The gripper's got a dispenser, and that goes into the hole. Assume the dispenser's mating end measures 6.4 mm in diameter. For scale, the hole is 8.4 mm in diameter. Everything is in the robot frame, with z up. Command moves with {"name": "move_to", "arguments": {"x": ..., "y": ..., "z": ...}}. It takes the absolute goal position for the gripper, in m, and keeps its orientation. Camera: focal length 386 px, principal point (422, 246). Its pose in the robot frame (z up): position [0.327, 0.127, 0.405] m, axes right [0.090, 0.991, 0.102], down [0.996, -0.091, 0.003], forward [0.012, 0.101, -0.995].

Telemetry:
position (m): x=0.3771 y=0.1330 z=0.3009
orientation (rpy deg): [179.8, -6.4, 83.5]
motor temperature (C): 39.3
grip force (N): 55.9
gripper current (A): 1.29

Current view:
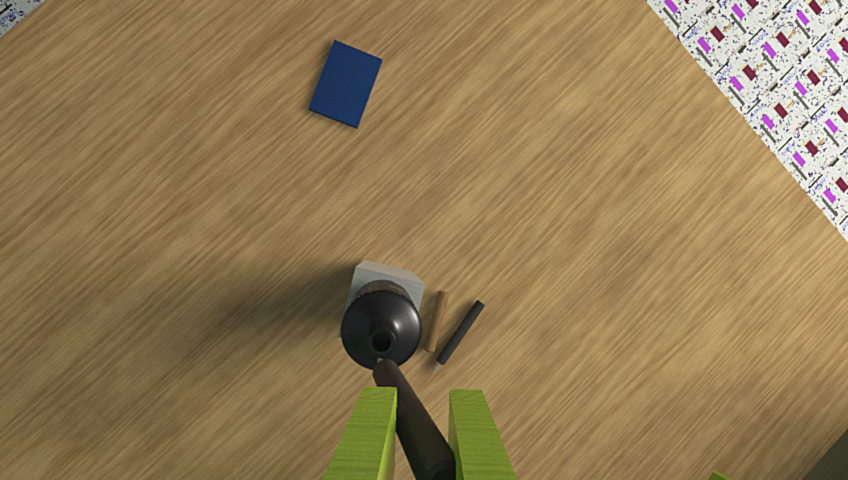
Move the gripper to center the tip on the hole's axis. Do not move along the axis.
{"name": "move_to", "arguments": {"x": 0.3721, "y": 0.1344, "z": 0.3009}}
